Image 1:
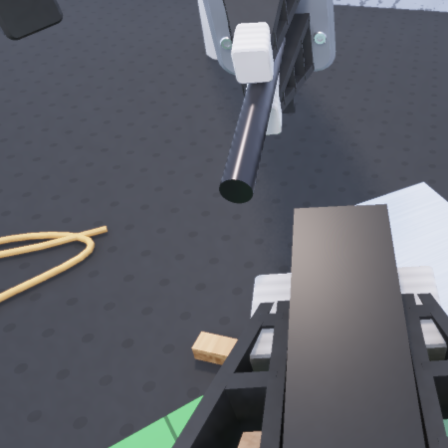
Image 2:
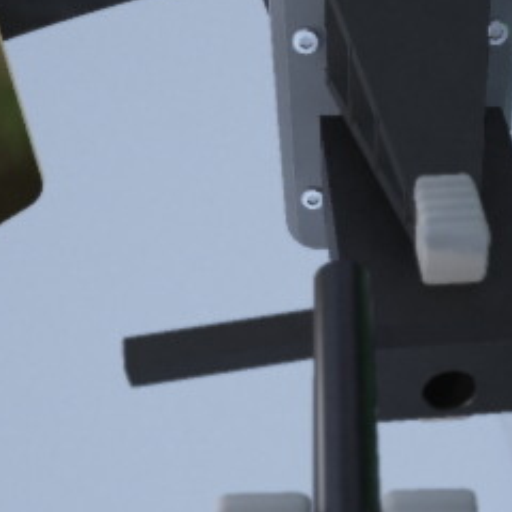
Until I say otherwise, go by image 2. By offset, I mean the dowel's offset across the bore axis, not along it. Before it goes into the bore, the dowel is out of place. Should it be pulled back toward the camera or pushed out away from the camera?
Pushed out
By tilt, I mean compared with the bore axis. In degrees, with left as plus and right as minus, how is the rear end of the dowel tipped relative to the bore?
+4.8°
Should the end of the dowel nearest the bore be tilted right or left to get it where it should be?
left
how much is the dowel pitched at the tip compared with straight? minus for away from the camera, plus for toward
+3.3°
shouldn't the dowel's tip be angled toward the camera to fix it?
no
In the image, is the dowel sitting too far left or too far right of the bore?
Left
